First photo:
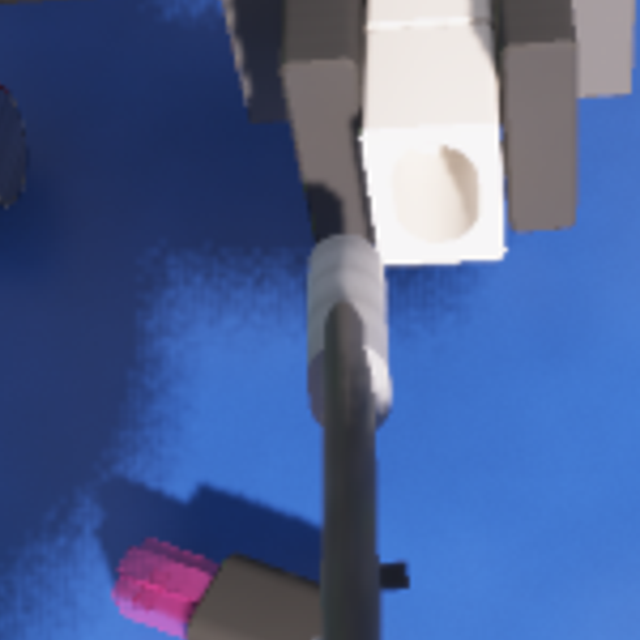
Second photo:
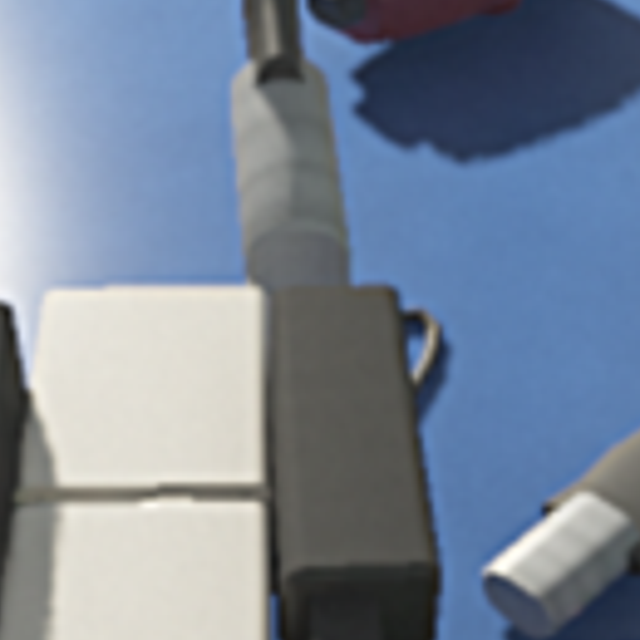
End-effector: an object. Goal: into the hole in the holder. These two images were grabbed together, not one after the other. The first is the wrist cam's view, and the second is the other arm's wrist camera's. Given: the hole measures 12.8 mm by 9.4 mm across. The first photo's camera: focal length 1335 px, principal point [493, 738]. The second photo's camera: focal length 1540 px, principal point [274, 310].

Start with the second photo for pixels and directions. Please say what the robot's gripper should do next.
Swing the object's rear end 3° to the right and 8° away from the viewer, pivoting on its tip. Twist it 4° anticlockwise, as seen from its rear end. Move the object 9.4 mm to the left. Then push it straight in.
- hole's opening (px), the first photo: [436, 197]
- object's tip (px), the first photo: [347, 280]
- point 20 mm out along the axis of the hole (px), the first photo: [437, 333]
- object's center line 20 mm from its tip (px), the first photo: [349, 404]
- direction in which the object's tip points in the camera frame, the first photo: [-0.07, -0.80, 0.60]
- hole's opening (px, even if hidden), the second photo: [162, 386]
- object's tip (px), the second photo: [299, 279]
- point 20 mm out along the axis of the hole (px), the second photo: [173, 199]
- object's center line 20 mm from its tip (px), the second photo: [279, 91]
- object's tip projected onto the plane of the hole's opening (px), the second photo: [303, 390]
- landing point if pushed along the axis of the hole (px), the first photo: [350, 206]
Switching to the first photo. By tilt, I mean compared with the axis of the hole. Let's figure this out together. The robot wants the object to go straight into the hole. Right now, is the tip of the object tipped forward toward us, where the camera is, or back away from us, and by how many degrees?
Back away from us, 8 degrees.
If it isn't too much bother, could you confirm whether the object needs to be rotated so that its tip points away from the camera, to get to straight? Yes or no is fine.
No
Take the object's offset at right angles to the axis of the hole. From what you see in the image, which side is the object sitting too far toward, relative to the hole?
The left
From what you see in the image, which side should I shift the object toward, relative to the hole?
The right
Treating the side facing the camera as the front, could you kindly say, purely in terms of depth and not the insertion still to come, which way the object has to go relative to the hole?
Toward the front
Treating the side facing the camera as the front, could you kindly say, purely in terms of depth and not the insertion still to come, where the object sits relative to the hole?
Behind it
